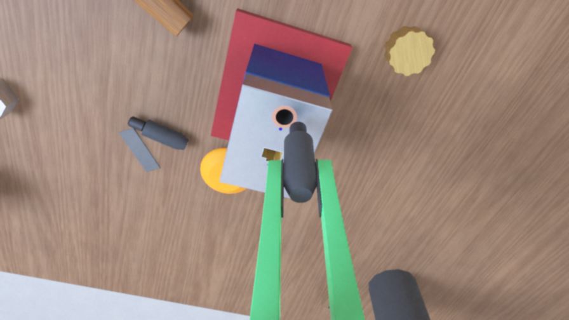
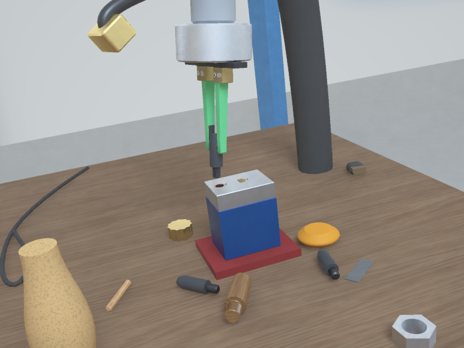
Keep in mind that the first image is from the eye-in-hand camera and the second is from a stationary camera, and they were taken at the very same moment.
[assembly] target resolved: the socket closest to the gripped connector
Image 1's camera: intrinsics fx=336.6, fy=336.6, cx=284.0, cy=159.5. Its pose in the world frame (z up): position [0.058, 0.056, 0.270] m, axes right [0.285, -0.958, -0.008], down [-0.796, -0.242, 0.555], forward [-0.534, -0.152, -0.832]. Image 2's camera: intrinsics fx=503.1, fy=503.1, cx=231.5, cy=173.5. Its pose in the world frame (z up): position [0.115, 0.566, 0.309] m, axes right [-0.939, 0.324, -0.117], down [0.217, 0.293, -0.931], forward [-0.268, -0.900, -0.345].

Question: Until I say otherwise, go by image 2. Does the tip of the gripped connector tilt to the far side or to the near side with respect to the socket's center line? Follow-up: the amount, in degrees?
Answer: 4 deg to the near side
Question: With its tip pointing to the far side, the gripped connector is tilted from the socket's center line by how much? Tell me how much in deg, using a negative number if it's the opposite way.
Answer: -4
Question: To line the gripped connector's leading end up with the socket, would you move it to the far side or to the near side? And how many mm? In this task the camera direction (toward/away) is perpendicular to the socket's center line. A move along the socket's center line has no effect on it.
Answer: 8 mm to the near side
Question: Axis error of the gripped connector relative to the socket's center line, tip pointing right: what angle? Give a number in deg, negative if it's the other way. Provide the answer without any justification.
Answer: -6
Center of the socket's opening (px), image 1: (284, 117)
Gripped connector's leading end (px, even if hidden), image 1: (297, 127)
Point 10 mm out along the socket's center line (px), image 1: (284, 125)
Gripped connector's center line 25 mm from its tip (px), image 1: (299, 155)
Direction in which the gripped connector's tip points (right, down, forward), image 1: [0.00, -0.66, 0.75]
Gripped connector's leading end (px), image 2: (216, 177)
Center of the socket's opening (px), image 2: (219, 185)
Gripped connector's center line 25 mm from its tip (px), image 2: (216, 156)
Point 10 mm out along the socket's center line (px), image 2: (218, 177)
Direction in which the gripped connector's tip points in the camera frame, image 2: [0.01, 0.96, 0.27]
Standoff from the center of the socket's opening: 8 mm
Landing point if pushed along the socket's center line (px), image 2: (217, 183)
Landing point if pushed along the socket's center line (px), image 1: (297, 120)
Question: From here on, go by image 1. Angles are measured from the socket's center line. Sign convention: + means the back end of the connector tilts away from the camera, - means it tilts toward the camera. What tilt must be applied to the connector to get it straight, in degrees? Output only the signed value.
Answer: -8
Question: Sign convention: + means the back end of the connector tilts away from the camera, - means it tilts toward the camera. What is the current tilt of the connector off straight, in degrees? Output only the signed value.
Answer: +8
